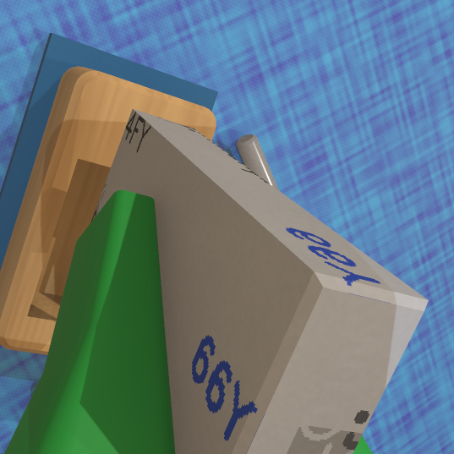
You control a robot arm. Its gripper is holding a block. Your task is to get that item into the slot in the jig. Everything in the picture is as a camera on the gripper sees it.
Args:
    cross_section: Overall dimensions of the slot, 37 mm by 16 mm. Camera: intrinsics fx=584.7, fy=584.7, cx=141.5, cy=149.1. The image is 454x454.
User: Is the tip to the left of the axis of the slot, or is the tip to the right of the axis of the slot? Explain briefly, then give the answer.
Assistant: Tip at x=132, y=197, slot at x=86, y=245
Gap along the axis ≈ 12.3 mm
Pushed straight in, it lands at x=115, y=182
Its miss has a component of 30.5 px right
Scale that way ≈ 4.36 px/mm
Offset = 30.5 / 4.36 = 7.0 mm
Answer: Right
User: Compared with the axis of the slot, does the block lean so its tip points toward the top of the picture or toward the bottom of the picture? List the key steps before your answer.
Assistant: Tip at x=132, y=197
50 mm back along its center line: x=231, y=341
If it were straight, that would be at x=259, y=304
The difference has a component of 33.0 px toward the bottom of the picture
At about 7.4 px/mm, that's 33.0 / 7.4 = 4.5 mm
Its back end leans asin(4.5 / 50) = 5° that way, so its tip points toward the top of the picture
Answer: Up
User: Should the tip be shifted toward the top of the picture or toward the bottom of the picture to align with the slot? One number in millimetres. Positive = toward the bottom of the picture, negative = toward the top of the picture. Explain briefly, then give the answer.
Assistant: Tip at x=132, y=197, slot at x=86, y=245
Gap along the axis ≈ 12.3 mm
Pushed straight in, it lands at x=115, y=182
Its miss has a component of 60.1 px toward the top of the picture
Scale that way ≈ 4.29 px/mm
Offset = 60.1 / 4.29 = 14.0 mm
Answer: 14.0
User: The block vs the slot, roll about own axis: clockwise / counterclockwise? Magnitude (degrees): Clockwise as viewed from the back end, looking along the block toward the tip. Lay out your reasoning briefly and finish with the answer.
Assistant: Across its tip, its midline runs from x=105, y=268 to x=161, y=121
Matched to the slot, that would run from x=105, y=268 to x=161, y=121
So it's rolled about 0°
Answer: 0 deg
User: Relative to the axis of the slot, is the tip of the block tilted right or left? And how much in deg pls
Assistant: 4 deg right
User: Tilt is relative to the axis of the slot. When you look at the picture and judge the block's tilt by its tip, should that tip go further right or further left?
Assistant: The tip should go further left.
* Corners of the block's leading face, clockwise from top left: x=133, y=113, x=187, y=130, x=131, y=274, x=78, y=262
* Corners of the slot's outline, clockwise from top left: x=77, y=158, x=143, y=176, x=93, y=327, x=27, y=316
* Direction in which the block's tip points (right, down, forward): [-0.26, -0.28, 0.92]
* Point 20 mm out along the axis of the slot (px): x=111, y=281
